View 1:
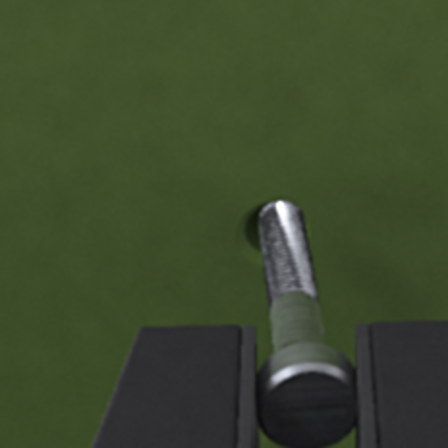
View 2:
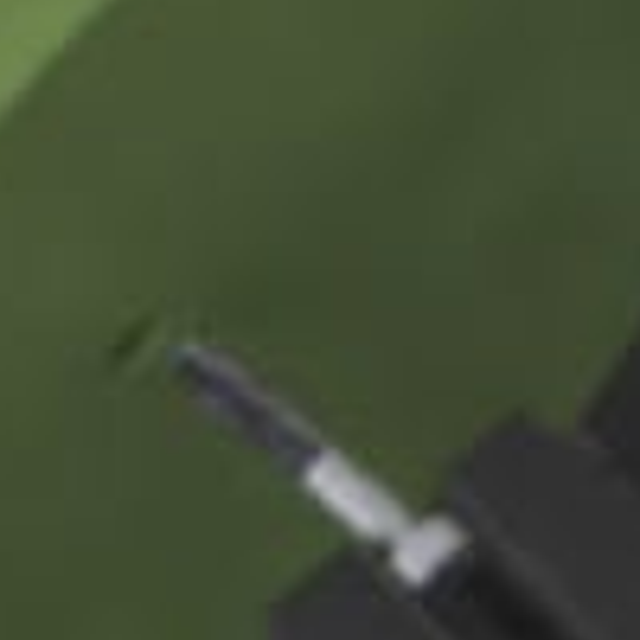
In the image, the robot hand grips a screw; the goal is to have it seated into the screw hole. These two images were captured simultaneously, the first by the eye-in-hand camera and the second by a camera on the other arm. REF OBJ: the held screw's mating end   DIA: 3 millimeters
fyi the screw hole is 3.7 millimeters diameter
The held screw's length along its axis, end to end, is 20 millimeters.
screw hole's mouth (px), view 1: (272, 234)
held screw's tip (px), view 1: (281, 220)
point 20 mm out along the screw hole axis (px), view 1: (299, 416)
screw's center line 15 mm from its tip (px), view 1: (301, 356)
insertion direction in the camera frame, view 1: [-0.11, -0.36, 0.93]
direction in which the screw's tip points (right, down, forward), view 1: [-0.10, -0.37, 0.92]
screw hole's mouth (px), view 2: (138, 345)
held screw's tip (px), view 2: (187, 353)
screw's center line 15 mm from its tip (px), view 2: (380, 521)
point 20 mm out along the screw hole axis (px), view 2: (392, 562)
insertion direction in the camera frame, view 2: [-0.71, -0.63, 0.32]
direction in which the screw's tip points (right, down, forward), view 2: [-0.70, -0.64, 0.31]
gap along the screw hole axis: 4.0 mm
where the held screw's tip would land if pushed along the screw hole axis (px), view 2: (137, 310)
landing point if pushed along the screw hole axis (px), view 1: (276, 189)

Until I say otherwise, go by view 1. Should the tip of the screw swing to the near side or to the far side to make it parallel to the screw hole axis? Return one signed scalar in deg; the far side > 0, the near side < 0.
0

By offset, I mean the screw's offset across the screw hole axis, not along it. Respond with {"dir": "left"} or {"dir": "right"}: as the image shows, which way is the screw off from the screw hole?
{"dir": "right"}

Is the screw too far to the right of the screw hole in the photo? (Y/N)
Y

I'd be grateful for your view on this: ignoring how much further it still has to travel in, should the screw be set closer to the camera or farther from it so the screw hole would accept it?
farther

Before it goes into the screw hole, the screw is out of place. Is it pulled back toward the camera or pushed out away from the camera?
Pulled back

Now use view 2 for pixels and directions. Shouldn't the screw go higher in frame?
No
